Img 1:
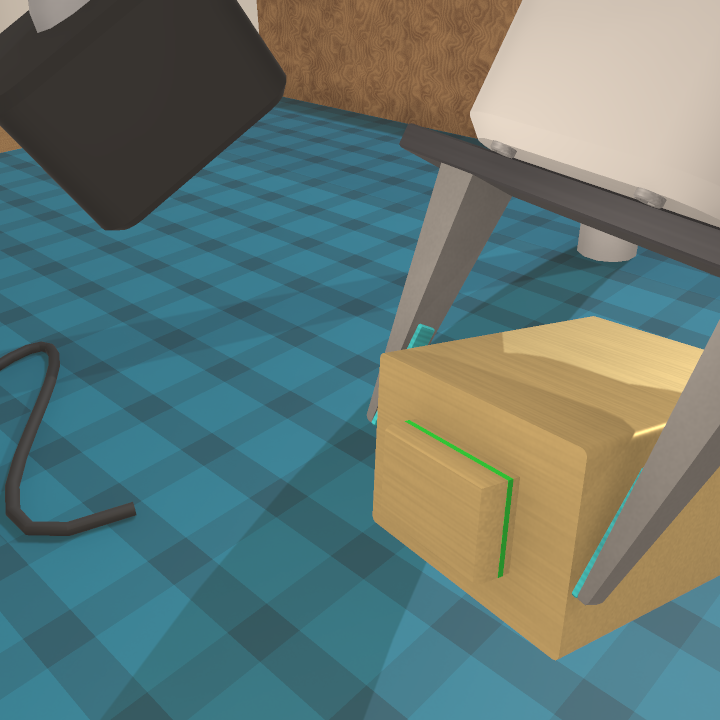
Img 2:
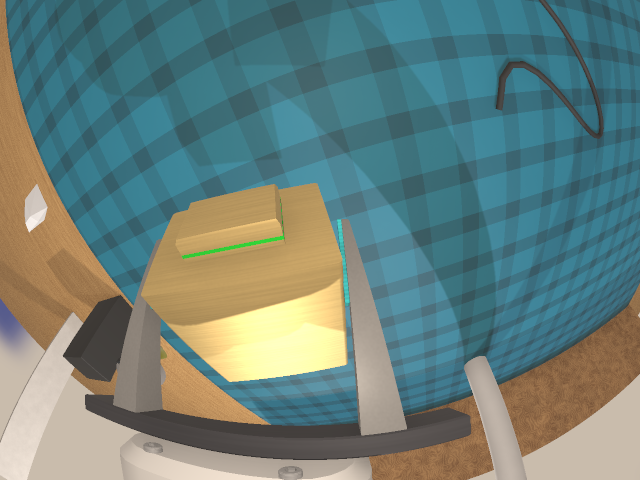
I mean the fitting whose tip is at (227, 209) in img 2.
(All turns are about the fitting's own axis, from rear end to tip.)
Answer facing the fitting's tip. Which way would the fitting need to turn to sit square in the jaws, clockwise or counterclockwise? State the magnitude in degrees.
Clockwise, 8°

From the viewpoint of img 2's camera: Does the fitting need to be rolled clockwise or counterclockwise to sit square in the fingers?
Clockwise
